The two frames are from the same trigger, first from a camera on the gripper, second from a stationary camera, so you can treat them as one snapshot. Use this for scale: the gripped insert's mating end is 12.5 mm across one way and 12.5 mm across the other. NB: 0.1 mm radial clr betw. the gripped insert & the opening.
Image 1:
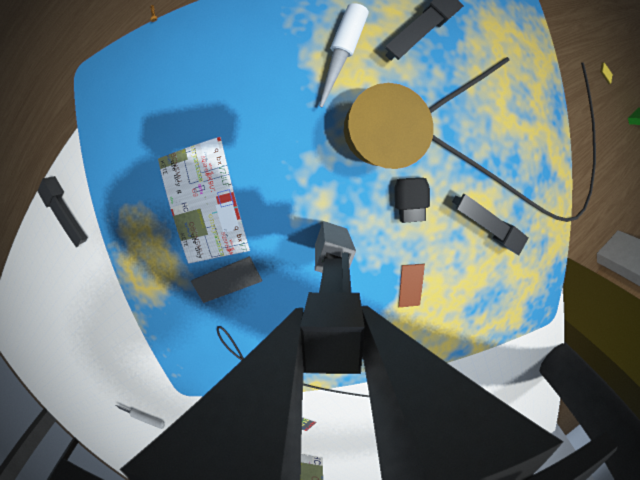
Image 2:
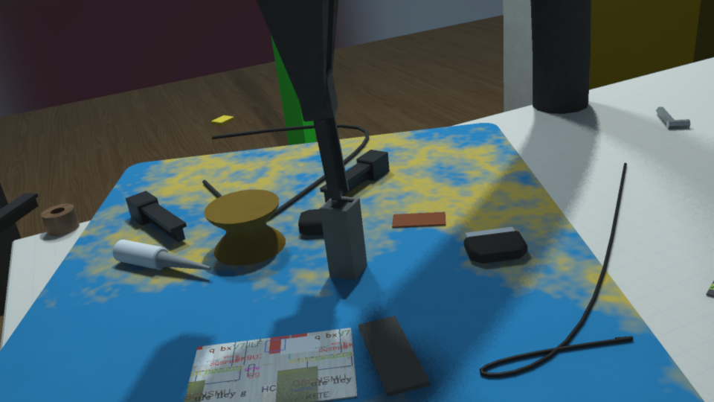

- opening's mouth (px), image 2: (339, 202)
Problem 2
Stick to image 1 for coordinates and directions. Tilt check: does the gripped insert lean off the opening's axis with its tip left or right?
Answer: right
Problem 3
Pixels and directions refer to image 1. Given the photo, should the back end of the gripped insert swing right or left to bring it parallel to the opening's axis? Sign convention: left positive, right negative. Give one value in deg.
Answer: -4
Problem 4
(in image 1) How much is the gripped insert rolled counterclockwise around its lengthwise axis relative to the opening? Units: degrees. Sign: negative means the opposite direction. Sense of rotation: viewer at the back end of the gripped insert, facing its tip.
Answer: 20
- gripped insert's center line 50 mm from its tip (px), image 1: (334, 308)
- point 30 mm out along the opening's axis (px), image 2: (333, 157)
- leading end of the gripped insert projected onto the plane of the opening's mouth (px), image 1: (335, 259)
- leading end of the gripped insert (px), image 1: (336, 263)
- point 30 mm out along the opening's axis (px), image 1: (339, 285)
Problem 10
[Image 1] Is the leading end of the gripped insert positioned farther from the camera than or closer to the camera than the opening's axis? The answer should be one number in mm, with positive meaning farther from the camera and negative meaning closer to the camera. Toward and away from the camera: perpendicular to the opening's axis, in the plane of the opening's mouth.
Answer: -0.7
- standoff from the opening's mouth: 4.8 mm
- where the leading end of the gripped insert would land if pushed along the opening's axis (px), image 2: (338, 202)
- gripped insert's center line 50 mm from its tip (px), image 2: (322, 120)
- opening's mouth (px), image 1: (335, 261)
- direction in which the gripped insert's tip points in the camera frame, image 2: [0.16, 0.85, 0.50]
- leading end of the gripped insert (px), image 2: (337, 195)
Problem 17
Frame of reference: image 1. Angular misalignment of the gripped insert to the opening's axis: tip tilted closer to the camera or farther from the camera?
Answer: farther
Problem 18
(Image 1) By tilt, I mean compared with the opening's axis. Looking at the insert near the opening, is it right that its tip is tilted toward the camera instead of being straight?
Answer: No
